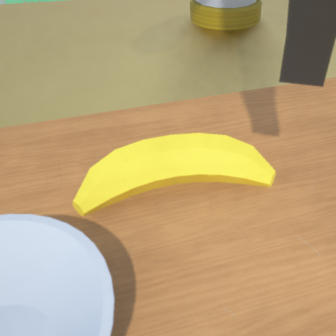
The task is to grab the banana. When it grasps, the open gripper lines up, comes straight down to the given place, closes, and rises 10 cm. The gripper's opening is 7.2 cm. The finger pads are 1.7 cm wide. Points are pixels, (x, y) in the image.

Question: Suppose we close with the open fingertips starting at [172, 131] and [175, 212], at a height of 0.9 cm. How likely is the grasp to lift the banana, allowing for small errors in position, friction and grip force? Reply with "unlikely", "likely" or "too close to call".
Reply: likely
